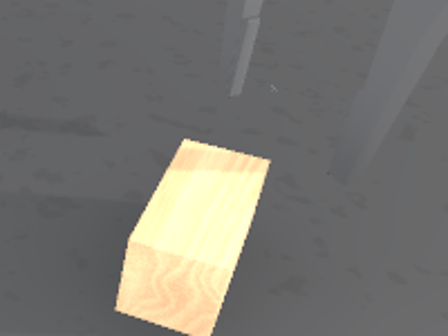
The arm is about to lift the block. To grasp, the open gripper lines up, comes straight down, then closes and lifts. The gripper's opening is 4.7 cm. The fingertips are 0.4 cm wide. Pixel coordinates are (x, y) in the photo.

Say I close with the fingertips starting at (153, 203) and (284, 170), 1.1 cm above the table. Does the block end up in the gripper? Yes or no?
No
